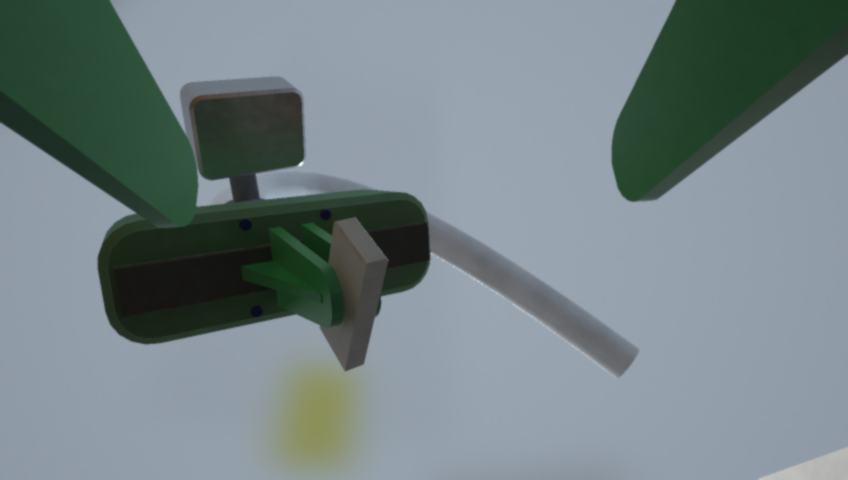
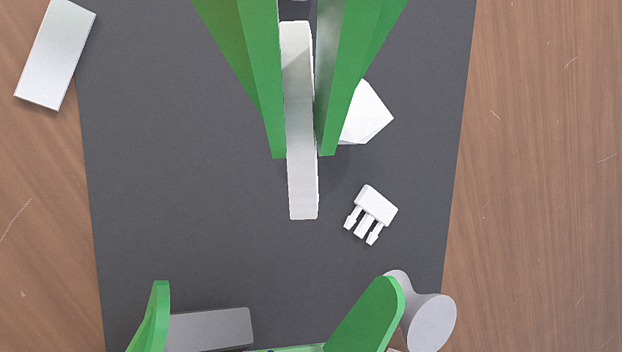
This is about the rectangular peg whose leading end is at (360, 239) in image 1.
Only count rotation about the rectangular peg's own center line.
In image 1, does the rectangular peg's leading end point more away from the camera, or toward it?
Toward
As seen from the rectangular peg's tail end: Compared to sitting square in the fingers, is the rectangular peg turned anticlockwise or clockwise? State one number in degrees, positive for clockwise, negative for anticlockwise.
5.9
